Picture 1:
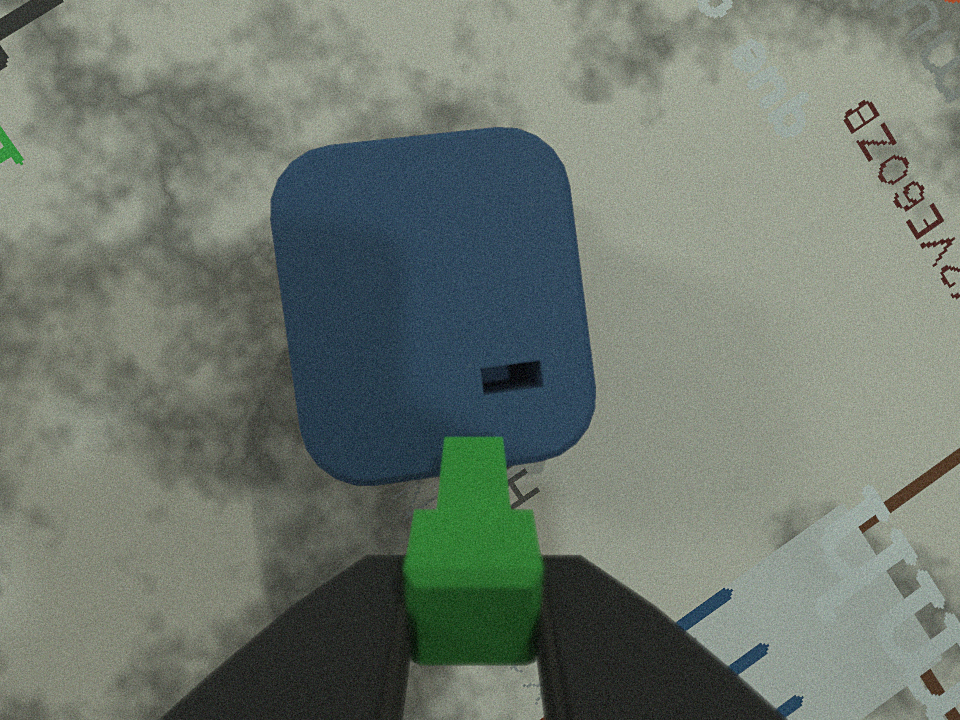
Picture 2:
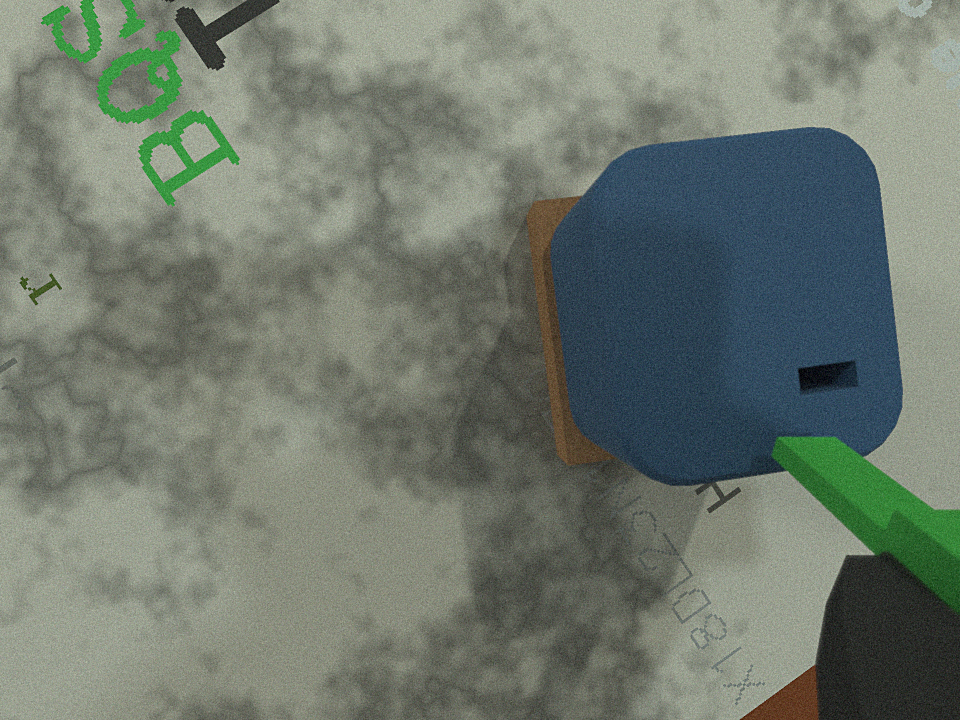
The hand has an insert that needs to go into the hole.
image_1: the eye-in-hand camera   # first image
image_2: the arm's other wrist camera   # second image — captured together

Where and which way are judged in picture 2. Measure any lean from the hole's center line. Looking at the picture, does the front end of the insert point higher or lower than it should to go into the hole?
higher
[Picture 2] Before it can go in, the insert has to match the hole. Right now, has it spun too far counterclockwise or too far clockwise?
clockwise
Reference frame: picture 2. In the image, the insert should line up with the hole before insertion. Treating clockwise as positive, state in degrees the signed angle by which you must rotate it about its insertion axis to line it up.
-7°
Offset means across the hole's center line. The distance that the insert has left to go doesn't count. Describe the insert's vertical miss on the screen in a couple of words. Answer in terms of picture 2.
Too far down
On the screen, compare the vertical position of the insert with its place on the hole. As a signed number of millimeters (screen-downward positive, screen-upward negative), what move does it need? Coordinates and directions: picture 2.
-11 mm
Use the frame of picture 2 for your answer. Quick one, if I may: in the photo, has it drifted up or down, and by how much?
Down, 11 mm
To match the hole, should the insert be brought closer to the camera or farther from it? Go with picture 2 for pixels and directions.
Farther
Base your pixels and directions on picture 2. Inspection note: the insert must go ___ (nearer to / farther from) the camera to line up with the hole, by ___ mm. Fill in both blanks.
Farther from, 4 mm
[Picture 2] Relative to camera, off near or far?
Near
